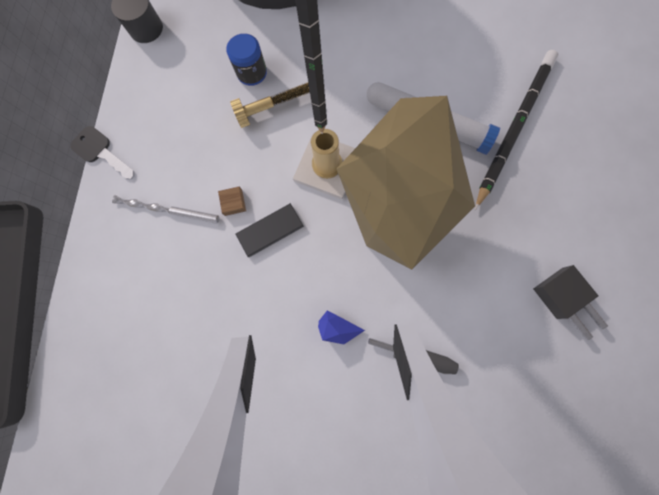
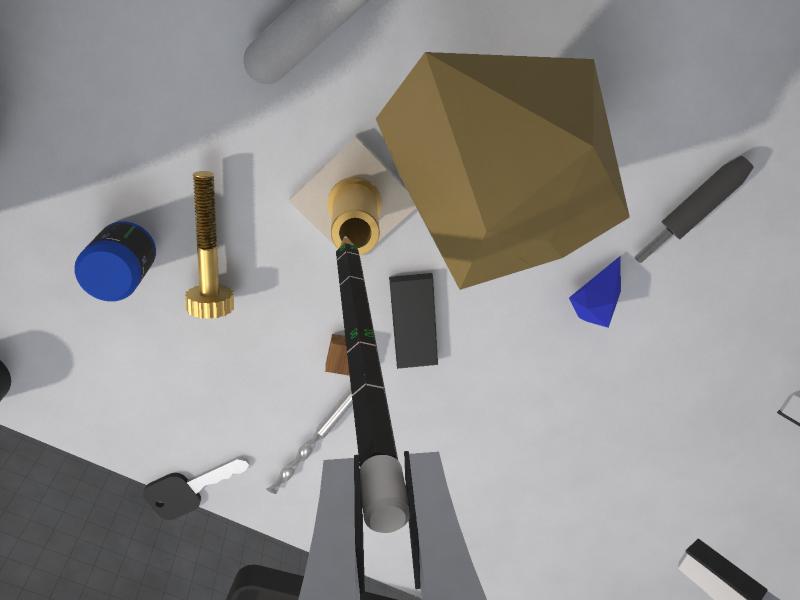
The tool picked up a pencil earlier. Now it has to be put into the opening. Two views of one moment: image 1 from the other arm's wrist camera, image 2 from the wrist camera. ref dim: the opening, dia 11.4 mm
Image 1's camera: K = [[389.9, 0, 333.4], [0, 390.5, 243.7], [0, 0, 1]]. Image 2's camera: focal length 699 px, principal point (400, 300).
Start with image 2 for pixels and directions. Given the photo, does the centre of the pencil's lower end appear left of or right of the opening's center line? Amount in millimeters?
3.4 mm left
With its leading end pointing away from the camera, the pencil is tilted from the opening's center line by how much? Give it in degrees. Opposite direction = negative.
-1.2
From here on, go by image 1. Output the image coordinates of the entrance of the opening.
(324, 141)
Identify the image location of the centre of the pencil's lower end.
(322, 133)
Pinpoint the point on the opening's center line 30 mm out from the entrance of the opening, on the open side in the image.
(322, 115)
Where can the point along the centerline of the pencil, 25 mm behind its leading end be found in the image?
(319, 113)
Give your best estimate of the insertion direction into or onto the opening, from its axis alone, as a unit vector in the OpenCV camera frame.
[0.03, 0.20, 0.98]
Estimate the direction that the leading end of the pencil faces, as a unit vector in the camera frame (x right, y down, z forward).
[0.02, 0.13, 0.99]
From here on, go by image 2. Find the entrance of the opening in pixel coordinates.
(355, 233)
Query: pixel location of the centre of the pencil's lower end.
(345, 237)
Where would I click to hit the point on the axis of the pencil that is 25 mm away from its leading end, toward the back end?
(349, 266)
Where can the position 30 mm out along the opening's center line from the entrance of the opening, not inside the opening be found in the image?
(356, 266)
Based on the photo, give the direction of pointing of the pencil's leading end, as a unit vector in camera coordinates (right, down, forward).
[-0.12, -0.45, 0.89]
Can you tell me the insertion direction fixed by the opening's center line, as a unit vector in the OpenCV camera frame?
[-0.06, -0.43, 0.90]
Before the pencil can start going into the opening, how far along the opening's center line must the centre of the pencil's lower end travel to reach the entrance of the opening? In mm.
4.3 mm
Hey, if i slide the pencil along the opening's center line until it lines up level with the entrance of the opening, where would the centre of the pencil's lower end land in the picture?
(345, 232)
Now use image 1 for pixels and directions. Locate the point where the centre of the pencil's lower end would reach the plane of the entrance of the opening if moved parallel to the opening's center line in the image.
(322, 136)
